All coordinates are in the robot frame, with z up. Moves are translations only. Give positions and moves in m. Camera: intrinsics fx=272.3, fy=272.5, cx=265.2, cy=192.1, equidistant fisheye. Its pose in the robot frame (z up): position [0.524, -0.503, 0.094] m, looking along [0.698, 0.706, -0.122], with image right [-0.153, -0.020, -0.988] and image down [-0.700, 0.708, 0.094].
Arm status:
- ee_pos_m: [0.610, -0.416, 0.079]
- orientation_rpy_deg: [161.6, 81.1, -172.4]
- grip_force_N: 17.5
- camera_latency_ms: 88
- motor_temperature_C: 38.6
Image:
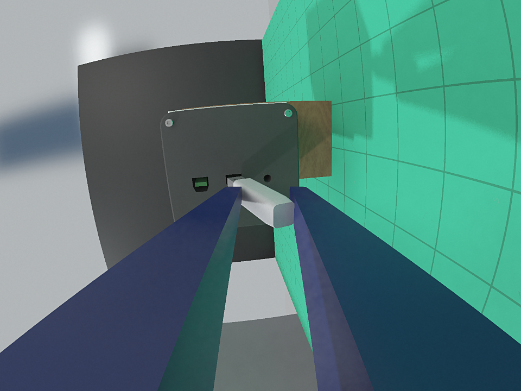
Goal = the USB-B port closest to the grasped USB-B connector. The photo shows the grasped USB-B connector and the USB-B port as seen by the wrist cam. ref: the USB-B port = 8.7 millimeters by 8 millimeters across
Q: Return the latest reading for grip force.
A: 17.5 N
